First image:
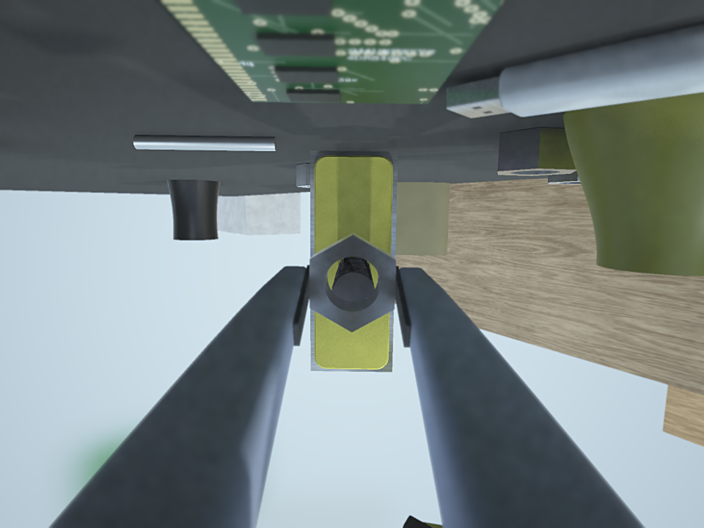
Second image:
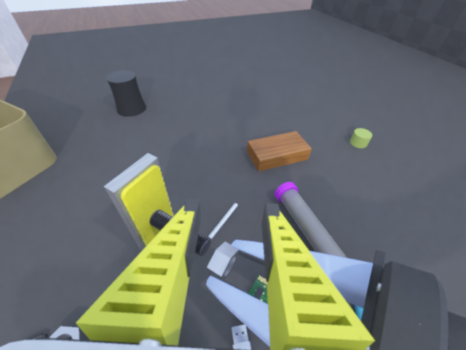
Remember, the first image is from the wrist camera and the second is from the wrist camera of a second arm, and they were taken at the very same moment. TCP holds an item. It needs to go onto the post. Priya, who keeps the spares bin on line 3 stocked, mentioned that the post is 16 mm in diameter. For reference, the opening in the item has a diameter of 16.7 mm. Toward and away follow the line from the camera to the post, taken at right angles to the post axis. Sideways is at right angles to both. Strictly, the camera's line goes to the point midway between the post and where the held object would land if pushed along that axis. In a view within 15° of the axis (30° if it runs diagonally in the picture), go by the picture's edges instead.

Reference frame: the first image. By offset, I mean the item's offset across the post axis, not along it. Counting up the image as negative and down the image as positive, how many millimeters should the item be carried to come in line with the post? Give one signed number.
+7.2 mm
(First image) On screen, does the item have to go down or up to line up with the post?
Down
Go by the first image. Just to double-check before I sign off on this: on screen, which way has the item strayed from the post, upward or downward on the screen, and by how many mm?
Upward, 7.2 mm
